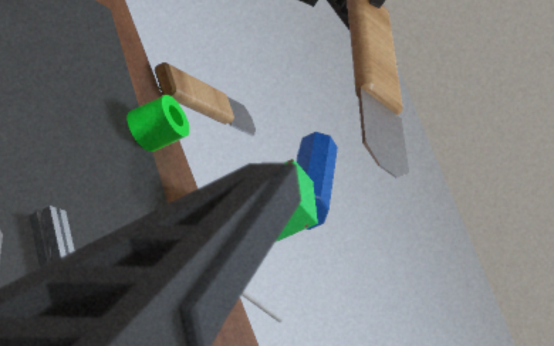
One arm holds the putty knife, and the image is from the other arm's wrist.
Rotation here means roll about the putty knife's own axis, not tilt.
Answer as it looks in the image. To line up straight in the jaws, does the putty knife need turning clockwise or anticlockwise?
anticlockwise
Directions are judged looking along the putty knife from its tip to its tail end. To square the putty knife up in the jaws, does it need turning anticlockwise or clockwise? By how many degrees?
anticlockwise, 16 degrees
